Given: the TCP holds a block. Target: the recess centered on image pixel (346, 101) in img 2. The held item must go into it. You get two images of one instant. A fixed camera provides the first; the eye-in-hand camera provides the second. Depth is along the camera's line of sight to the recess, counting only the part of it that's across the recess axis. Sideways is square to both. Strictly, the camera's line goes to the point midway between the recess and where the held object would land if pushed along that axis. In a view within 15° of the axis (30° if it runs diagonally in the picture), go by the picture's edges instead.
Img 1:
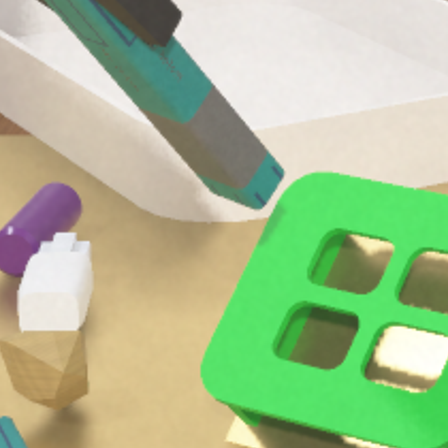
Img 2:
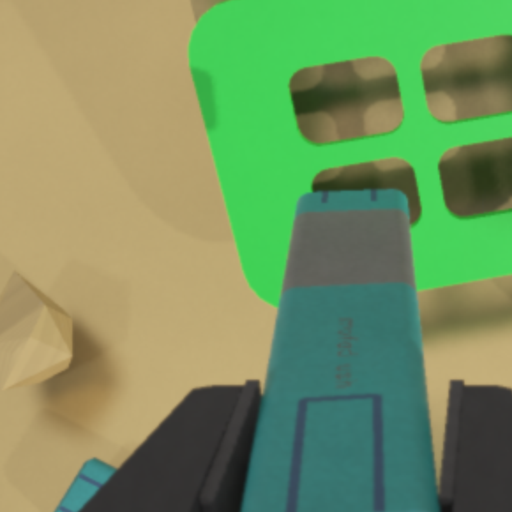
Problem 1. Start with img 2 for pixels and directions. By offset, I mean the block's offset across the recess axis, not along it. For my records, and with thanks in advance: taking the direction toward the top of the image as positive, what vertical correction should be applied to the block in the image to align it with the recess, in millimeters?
+6.3 mm
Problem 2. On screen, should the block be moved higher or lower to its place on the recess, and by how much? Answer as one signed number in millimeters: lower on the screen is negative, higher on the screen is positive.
+6.3 mm
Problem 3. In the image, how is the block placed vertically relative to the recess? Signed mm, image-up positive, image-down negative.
-6.3 mm
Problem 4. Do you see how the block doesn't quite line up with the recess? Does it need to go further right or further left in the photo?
It needs to go further left.
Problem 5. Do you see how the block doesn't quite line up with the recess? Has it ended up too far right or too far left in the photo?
It's ended up too far right.
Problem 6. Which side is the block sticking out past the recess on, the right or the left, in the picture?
right
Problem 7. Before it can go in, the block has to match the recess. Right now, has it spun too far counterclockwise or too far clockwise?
clockwise
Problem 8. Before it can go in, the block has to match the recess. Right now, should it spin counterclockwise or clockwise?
counterclockwise
